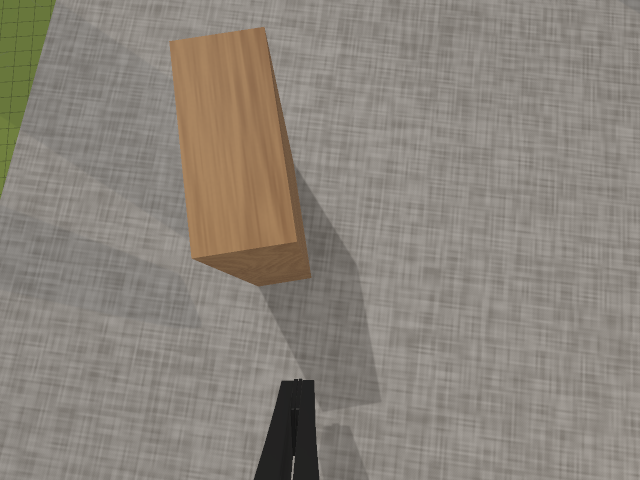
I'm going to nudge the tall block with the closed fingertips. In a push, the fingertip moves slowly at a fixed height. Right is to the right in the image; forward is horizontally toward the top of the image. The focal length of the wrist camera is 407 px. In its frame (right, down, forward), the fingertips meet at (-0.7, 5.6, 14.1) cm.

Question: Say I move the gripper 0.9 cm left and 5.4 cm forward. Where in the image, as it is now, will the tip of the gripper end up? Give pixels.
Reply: (276, 248)

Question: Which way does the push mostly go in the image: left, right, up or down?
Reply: up

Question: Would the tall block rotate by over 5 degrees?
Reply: No.

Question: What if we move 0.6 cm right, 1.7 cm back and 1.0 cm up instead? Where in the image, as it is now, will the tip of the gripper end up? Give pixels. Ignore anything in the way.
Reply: (316, 462)
